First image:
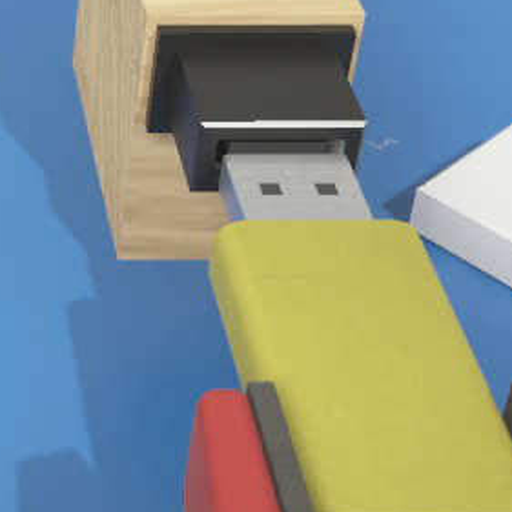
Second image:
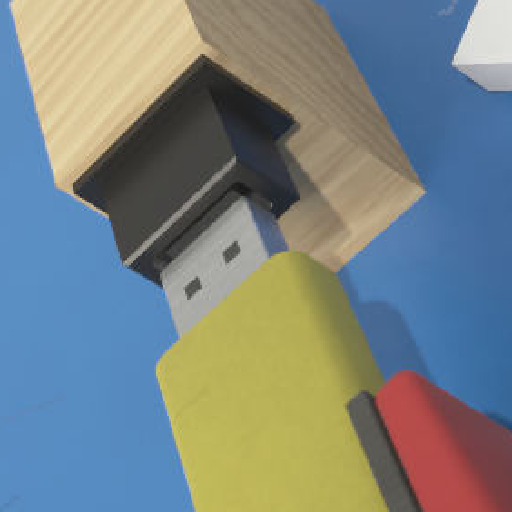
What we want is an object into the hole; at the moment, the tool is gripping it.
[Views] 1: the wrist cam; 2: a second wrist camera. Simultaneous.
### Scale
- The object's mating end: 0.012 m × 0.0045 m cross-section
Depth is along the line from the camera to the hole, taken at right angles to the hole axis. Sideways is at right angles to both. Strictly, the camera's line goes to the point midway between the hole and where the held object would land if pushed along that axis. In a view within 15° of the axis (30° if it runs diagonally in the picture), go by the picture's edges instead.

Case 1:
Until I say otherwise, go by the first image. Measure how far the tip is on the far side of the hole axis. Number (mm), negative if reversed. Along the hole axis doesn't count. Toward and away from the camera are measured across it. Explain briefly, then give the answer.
The first image: tip at (281, 171), hole at (278, 159)
The second image: tip at (216, 244), hole at (211, 234)
Let g be the gap along the axis, d the offset away from the first image's camera, and s the offset to the right in the first image
s ≈ -0.1 mm
In the first image it looks 1.1 mm out along the axis: 0.64 g + 0.77 d = 1.1
In the second image it looks 0.1 mm across the axis (right is positive): 0.82 d + 0.58 s = 0.1
Solving: g = 1.5 mm, d = 0.2 mm
Answer: 0.2
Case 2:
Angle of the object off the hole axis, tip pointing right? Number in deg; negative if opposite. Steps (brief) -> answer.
Tip at (281, 171)
30 mm back along its center line: (363, 391)
If it were straight, that would be at (363, 392)
The difference has a component of 0.7 px right
At about 12.27 px/mm, that's 0.7 / 12.27 = 0.1 mm
Its back end leans asin(0.1 / 30) = 0° that way
Answer: 0
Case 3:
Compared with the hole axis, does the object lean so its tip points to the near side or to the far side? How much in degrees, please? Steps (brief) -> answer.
If it were straight, the object would be seen about 40° from end-on
It's seen about 40° from end-on
Its back end leans 40 - 40 = 0°
Answer: 0 degrees
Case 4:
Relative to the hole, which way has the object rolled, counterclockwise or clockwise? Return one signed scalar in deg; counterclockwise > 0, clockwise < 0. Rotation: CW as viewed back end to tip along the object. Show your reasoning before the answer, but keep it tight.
Across its tip, its midline runs from (220, 171) to (342, 171)
Matched to the hole, that would run from (220, 171) to (342, 171)
So it's rolled about 0°
Answer: 0
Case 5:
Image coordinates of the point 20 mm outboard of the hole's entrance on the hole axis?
(329, 297)
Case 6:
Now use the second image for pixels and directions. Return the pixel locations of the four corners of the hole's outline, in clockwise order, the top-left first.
(149, 263), (237, 179), (274, 204), (186, 286)
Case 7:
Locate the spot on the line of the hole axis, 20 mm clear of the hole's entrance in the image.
(261, 370)
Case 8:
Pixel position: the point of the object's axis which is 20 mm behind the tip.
(266, 382)
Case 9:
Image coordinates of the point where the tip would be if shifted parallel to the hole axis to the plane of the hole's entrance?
(212, 235)
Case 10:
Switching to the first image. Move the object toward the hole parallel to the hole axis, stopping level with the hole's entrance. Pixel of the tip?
(277, 161)
